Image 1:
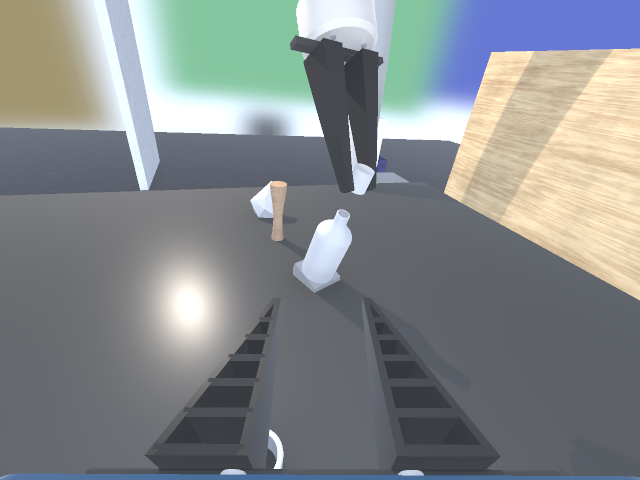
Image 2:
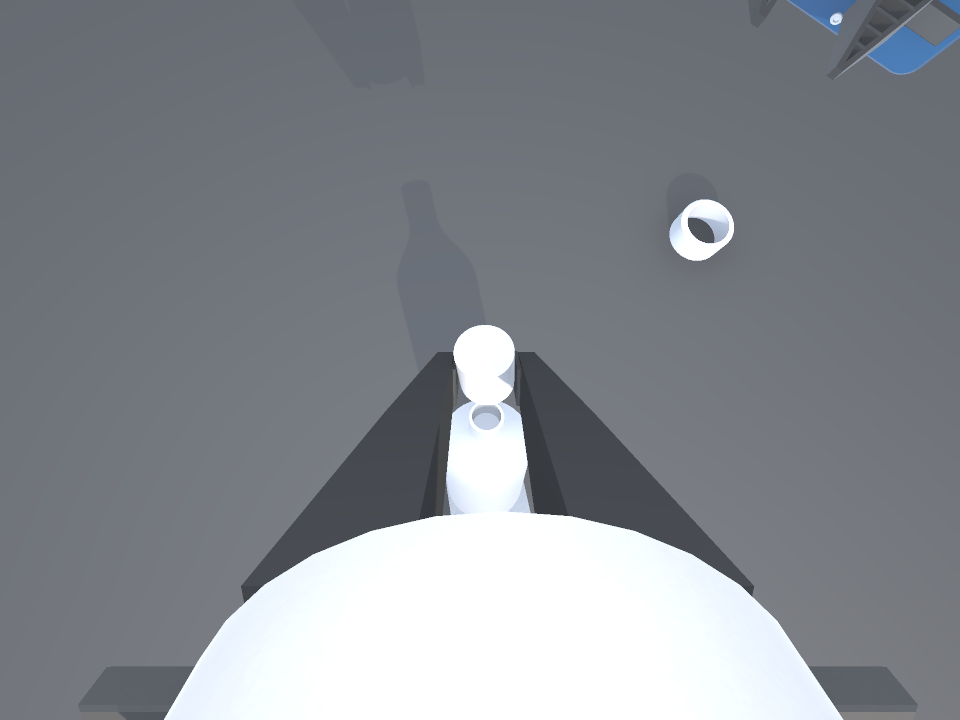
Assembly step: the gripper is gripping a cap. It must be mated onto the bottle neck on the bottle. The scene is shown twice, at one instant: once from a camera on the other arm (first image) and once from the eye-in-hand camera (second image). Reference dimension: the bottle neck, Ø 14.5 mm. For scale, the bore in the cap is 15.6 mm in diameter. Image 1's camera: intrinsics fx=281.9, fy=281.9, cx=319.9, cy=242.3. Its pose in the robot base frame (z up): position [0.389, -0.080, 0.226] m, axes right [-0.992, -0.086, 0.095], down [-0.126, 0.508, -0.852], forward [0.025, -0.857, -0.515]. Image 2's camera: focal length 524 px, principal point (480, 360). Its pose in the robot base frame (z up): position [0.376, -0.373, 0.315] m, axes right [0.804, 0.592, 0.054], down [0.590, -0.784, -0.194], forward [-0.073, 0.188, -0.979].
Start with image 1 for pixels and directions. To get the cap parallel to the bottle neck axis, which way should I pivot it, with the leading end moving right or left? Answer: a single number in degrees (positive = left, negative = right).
-0.4
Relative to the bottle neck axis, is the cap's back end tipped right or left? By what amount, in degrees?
Right, 0.4°
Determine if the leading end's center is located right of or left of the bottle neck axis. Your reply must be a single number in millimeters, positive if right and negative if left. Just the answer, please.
+0.3
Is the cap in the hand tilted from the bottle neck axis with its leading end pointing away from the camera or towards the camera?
Towards
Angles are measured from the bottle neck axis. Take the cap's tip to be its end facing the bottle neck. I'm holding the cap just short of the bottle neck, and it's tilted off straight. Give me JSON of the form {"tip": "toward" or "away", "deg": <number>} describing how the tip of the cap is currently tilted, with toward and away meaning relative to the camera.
{"tip": "toward", "deg": 4.4}
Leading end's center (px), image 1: (355, 189)
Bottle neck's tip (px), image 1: (343, 213)
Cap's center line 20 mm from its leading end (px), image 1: (364, 170)
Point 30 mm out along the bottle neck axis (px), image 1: (354, 190)
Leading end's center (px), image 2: (487, 379)
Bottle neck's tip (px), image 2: (486, 416)
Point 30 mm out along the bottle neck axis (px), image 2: (487, 383)
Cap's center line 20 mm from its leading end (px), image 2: (484, 354)
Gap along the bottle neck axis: 32.3 mm
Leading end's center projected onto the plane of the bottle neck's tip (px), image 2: (486, 415)
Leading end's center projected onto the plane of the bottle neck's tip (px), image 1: (343, 214)
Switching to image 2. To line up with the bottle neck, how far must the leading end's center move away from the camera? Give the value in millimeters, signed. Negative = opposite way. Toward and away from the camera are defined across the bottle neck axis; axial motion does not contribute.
-0.4
